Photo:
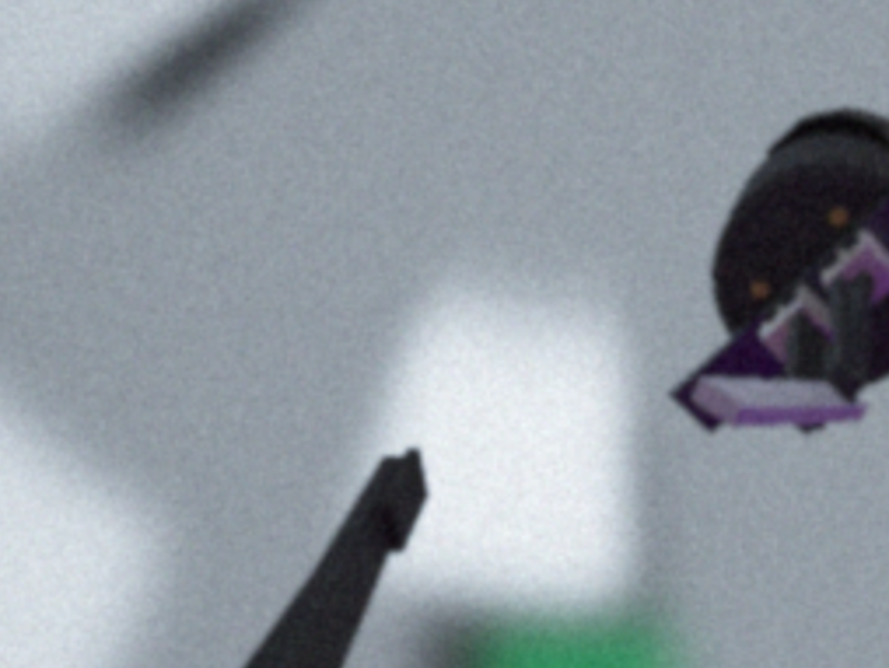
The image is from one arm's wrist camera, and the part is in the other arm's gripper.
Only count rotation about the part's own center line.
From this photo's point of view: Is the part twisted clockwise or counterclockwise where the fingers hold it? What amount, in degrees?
Counterclockwise, 22°

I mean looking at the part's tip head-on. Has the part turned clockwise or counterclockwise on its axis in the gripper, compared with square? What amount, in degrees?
Counterclockwise, 22°
